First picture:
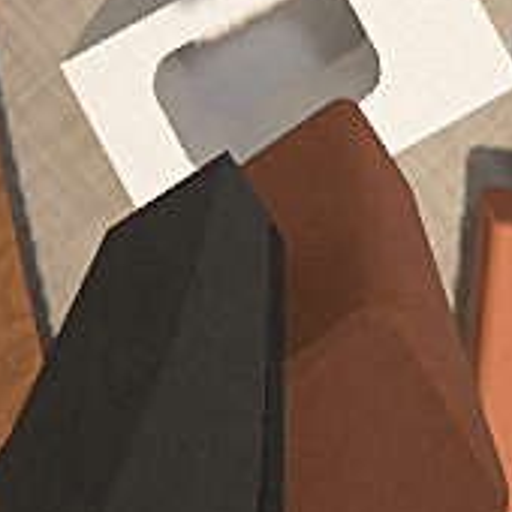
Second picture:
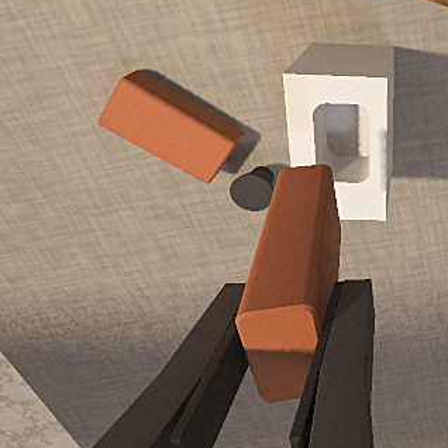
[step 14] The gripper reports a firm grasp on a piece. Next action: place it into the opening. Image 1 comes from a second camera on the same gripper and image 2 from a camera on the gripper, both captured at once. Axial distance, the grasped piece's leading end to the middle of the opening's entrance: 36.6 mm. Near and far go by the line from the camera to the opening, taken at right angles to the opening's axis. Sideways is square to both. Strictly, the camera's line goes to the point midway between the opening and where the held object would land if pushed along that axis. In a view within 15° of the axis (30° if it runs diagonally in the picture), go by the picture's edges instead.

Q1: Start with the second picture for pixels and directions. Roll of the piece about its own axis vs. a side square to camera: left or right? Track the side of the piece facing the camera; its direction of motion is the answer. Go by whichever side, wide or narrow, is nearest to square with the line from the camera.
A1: Left
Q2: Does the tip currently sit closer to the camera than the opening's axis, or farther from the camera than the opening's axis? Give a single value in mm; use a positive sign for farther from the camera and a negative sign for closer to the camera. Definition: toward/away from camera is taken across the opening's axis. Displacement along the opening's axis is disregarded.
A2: 3
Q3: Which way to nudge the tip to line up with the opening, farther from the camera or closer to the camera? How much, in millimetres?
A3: Closer, 3 mm
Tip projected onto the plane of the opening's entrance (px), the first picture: (286, 90)
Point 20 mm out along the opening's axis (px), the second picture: (332, 171)
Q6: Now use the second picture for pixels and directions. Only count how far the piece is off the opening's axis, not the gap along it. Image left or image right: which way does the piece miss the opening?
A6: Image left
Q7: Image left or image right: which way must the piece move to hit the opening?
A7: Image right
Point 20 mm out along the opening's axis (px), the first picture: (263, 132)
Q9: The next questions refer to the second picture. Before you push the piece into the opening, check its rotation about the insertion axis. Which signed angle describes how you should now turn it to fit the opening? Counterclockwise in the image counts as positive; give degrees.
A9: -4.7°
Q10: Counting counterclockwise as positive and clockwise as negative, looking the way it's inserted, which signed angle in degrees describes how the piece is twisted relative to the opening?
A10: 4.7°
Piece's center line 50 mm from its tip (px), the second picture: (287, 352)
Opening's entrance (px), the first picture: (266, 75)
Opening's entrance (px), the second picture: (342, 144)
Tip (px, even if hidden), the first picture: (285, 214)
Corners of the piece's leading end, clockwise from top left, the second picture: (280, 169), (328, 164), (339, 233), (296, 239)
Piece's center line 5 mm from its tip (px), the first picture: (284, 232)
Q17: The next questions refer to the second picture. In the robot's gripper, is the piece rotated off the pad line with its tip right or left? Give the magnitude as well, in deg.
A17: Left, 8.3°
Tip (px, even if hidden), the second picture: (311, 203)
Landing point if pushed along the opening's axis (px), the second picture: (333, 148)
